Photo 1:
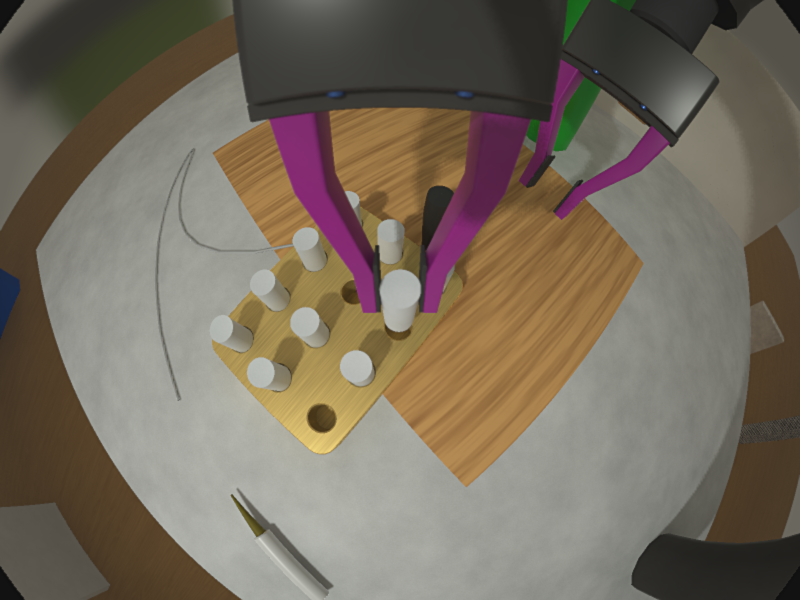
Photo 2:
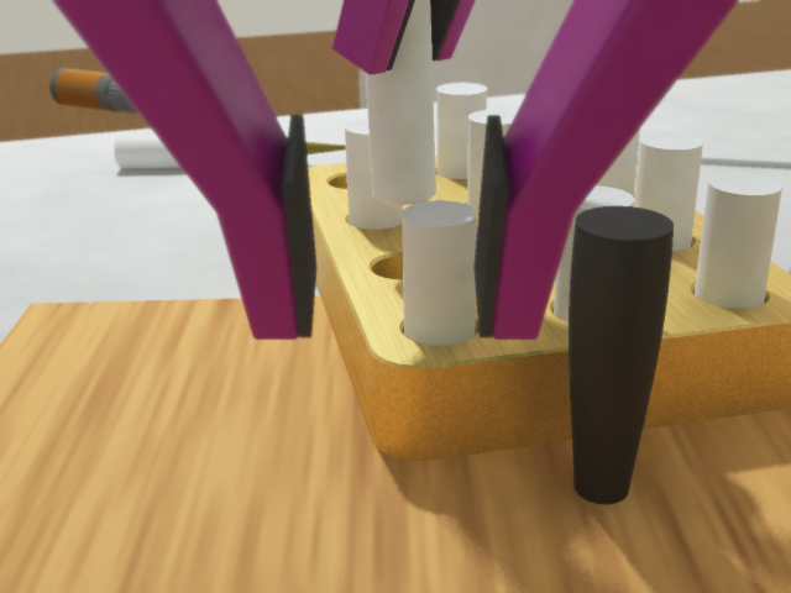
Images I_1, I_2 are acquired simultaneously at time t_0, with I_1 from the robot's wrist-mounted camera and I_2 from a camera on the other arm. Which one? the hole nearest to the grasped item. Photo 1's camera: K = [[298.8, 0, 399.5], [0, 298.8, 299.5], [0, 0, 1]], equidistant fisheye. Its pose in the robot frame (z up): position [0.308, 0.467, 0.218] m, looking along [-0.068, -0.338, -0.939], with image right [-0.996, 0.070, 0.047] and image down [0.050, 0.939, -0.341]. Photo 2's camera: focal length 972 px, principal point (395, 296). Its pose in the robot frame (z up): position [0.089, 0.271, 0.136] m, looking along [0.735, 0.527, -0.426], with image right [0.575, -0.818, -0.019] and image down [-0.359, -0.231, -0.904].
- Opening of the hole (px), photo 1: (398, 326)
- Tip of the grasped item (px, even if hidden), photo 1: (398, 317)
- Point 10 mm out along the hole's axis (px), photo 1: (399, 322)
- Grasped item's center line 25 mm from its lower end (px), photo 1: (399, 306)
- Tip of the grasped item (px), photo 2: (404, 196)
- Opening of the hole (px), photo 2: (403, 265)
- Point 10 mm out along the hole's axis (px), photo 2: (403, 232)
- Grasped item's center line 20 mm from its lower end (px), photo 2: (401, 124)
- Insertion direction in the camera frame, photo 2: [0.02, 0.90, 0.43]
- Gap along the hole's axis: 20 mm
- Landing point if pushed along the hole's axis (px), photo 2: (405, 264)
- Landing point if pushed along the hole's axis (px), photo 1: (397, 326)
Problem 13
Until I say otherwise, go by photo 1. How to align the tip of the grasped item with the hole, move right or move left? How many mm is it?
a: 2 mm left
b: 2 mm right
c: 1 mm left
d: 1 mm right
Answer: d
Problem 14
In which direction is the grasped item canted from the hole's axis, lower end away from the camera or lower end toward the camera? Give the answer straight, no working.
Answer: Away
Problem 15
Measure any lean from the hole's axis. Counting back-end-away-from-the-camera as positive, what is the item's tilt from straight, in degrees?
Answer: -4 degrees
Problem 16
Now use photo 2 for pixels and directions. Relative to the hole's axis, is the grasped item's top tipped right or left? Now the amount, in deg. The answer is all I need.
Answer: 2° left
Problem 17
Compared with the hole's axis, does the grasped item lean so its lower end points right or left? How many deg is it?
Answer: 2° right
